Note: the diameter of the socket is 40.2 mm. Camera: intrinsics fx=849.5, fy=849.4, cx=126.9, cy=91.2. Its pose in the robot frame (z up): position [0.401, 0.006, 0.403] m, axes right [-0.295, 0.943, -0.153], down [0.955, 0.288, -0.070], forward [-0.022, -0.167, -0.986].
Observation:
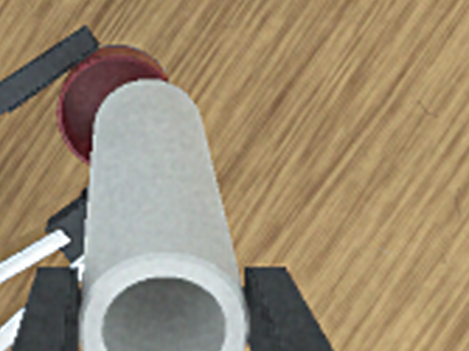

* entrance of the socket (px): (116, 114)
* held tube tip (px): (148, 130)
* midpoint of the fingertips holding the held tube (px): (161, 296)
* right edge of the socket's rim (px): (172, 114)
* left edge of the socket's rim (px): (61, 114)
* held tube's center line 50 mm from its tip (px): (153, 200)
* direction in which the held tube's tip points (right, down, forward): [-0.01, -0.33, 0.94]
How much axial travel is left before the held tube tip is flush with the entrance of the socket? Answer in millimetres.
Hard to tell when looking along the axis: roughly 16 to 48 mm. A look from the side would settle it.
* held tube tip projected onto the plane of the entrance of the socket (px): (145, 109)
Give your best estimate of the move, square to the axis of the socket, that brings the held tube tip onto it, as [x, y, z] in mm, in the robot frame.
[4.9, -9.0, 1.1]
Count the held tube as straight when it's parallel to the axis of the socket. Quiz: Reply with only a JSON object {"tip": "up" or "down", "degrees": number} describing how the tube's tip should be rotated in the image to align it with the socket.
{"tip": "down", "degrees": 7}
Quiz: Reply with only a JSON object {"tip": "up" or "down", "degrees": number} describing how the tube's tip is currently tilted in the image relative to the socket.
{"tip": "up", "degrees": 7}
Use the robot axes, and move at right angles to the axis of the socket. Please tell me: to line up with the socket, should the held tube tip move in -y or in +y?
-y
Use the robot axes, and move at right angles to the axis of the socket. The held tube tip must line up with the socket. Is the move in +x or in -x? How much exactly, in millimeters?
+x, 4.9 mm
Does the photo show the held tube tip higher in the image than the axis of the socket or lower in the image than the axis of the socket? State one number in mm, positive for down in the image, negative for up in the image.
-2.1
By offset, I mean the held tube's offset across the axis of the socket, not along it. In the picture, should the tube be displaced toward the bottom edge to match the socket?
Yes
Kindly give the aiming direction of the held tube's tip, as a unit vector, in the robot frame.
[-0.33, -0.26, -0.91]
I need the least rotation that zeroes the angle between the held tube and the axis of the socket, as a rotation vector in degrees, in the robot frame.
[2, -7, 1]
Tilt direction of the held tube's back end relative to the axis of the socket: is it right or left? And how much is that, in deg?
0°
